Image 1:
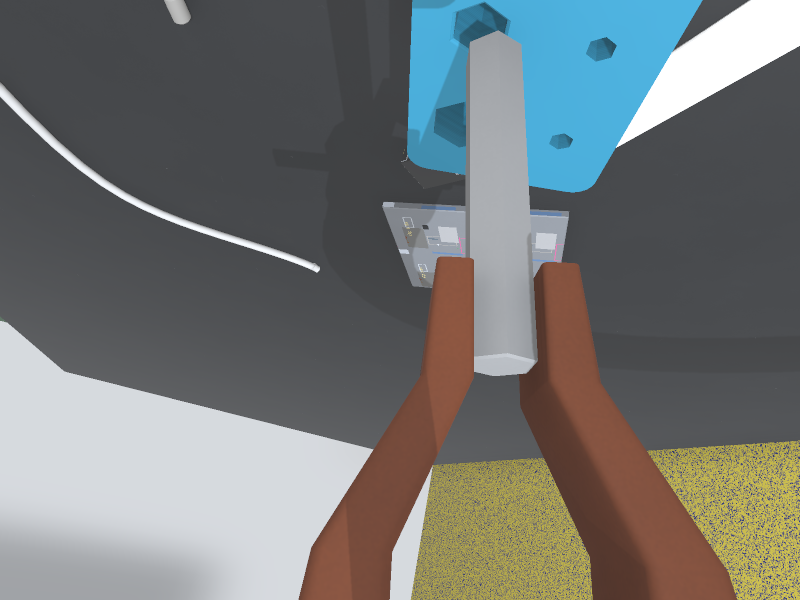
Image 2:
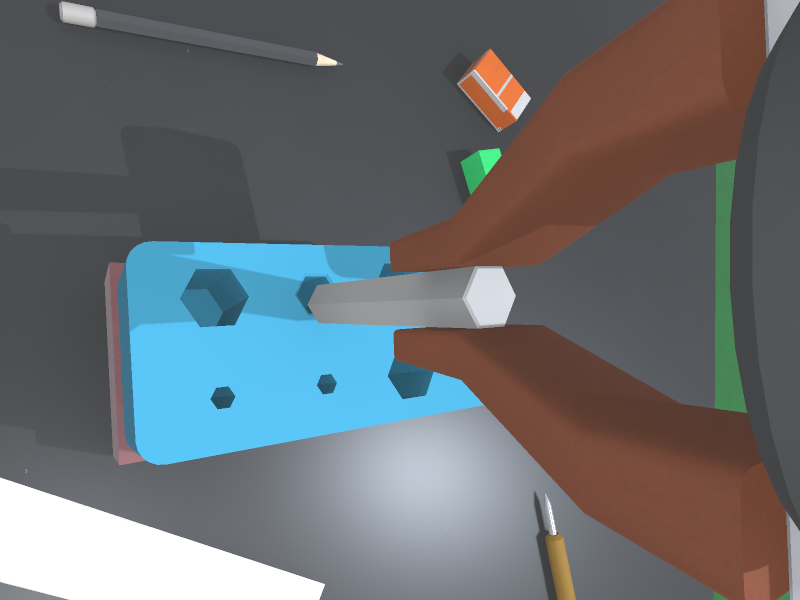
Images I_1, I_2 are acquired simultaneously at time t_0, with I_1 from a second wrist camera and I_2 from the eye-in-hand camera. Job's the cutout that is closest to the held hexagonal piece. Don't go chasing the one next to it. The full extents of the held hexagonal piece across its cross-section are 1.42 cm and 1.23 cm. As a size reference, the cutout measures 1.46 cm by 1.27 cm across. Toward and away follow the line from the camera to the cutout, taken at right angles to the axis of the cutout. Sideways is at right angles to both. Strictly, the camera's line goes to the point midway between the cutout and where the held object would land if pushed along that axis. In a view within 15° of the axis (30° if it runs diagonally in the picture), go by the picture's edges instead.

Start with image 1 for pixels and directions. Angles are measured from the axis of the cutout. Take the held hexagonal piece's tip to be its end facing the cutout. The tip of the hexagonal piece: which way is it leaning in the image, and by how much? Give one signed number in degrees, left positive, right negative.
8°
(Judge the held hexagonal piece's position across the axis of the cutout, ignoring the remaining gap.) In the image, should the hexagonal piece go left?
Yes
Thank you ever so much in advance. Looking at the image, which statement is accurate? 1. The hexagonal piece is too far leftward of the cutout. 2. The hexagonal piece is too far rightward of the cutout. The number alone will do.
2
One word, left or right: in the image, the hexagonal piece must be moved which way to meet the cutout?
left
